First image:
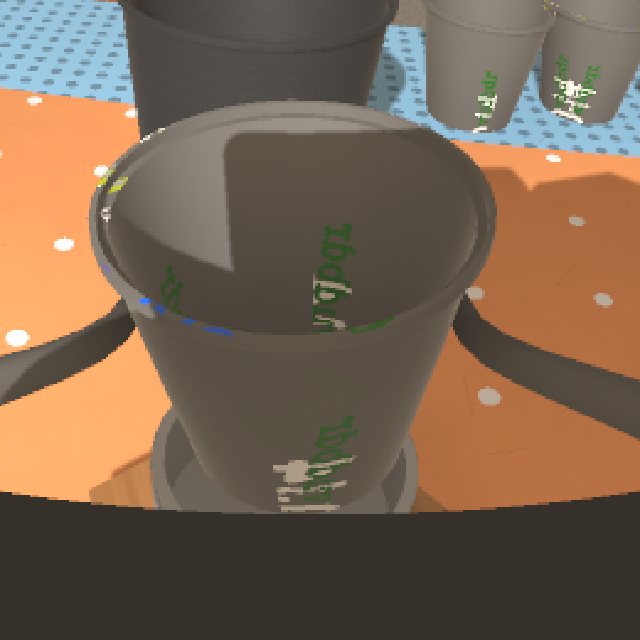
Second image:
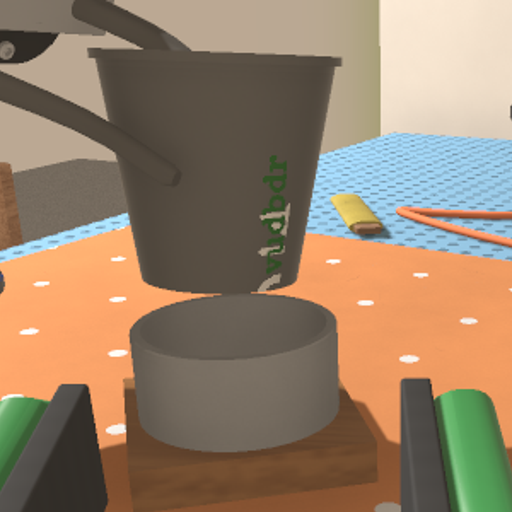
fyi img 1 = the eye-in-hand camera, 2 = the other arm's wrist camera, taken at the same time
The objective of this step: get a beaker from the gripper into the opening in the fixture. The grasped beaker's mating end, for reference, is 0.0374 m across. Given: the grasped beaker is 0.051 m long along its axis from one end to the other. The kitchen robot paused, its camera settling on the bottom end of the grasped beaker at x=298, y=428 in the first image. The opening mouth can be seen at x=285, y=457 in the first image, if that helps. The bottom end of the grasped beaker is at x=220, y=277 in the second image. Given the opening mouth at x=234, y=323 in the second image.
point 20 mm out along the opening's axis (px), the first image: x=293, y=391
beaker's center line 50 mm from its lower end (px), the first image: x=292, y=204
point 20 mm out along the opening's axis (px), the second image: x=228, y=244
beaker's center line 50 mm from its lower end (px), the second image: x=217, y=59
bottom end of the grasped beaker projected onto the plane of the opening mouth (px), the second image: x=223, y=324
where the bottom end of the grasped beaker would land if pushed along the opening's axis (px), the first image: x=293, y=466
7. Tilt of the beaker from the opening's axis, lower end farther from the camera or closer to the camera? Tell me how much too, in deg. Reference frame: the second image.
closer, 4 deg
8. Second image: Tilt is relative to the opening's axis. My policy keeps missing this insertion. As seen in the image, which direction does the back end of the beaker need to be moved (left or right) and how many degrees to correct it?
Left, 3 degrees
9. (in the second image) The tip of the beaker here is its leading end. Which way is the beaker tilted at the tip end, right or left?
Left
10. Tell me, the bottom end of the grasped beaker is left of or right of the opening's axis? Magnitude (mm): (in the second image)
left, 3 mm
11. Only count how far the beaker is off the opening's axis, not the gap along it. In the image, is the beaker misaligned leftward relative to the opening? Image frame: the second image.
Yes
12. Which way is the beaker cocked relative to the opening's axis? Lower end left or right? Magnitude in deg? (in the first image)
right, 5 deg
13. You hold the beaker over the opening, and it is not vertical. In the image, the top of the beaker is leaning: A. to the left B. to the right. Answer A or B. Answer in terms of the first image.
A
